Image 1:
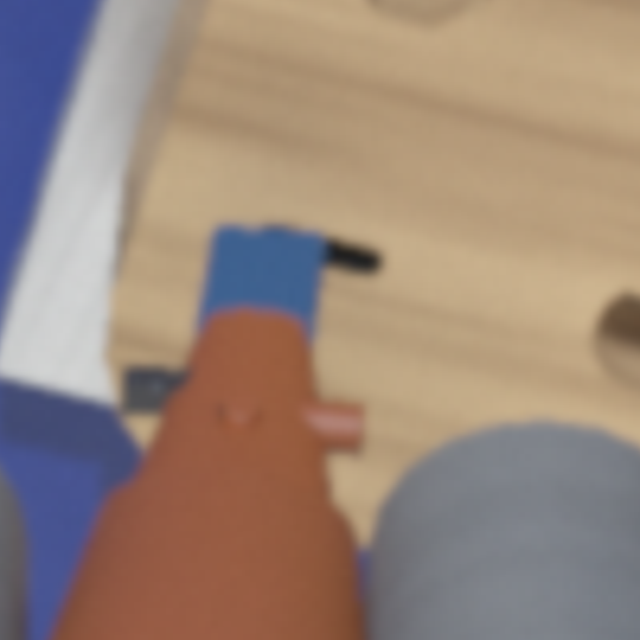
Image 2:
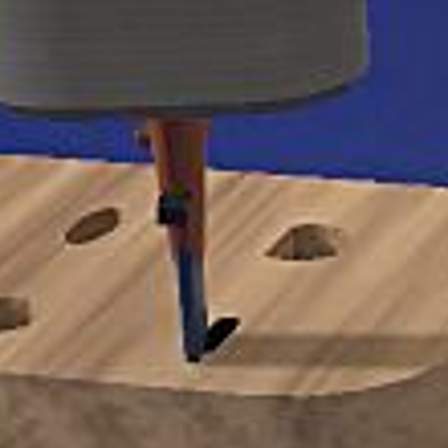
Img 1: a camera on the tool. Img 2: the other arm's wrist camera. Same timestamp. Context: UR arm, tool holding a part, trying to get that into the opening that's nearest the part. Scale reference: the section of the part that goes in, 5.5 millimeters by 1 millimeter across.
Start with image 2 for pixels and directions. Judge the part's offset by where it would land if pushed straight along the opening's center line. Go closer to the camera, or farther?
Farther.
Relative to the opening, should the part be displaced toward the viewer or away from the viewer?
Away from the viewer
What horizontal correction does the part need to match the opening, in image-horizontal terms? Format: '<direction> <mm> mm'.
right 1.3 mm
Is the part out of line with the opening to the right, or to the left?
left
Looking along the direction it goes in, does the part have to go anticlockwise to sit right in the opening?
No
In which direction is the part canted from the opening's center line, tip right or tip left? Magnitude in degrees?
1 degree left
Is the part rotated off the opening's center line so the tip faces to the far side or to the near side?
far side
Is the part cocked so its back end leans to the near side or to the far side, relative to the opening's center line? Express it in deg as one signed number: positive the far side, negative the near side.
-3
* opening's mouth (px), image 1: (319,250)
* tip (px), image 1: (269,235)
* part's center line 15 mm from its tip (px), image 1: (238,447)
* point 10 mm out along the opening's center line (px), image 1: (314,384)
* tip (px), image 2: (196,345)
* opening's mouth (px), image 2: (215,335)
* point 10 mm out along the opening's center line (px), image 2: (201,193)
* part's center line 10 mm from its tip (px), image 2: (184,206)
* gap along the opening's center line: 0.3 mm
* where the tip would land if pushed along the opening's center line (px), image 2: (197,349)
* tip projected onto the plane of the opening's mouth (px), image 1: (269,231)
